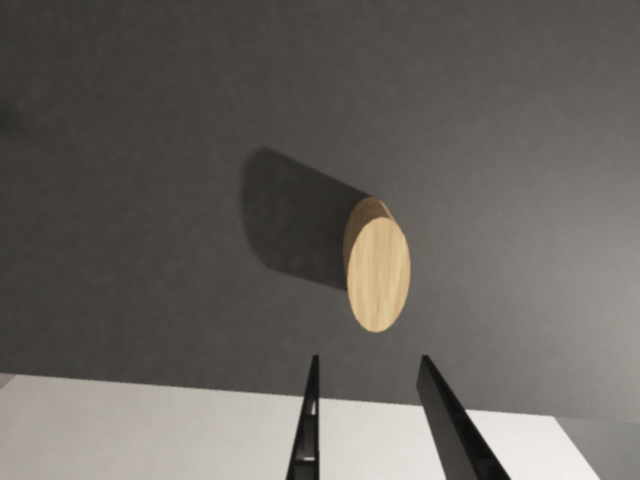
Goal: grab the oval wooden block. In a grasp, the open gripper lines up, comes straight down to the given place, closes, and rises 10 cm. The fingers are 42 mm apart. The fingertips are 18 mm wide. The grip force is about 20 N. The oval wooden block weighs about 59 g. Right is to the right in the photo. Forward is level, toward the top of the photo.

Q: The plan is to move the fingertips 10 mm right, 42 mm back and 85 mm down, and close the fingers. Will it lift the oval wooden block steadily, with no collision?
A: No.
